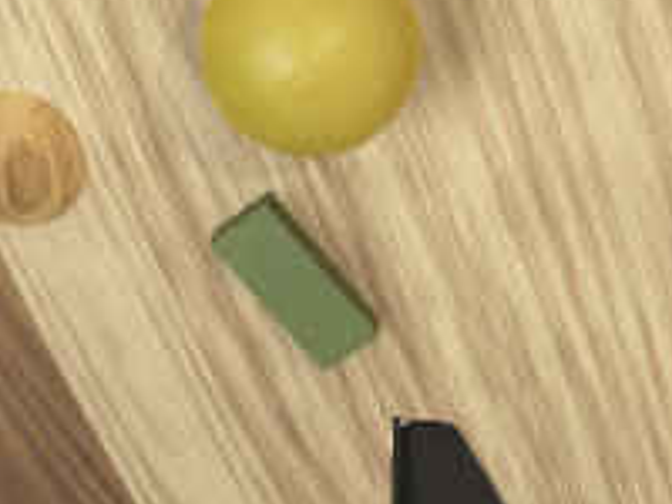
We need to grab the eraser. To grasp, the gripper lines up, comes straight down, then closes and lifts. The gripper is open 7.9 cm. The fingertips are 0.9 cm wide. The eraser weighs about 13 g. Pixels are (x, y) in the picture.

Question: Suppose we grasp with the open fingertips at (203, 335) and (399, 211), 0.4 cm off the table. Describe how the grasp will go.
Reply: It's held firmly, and lifts cleanly.
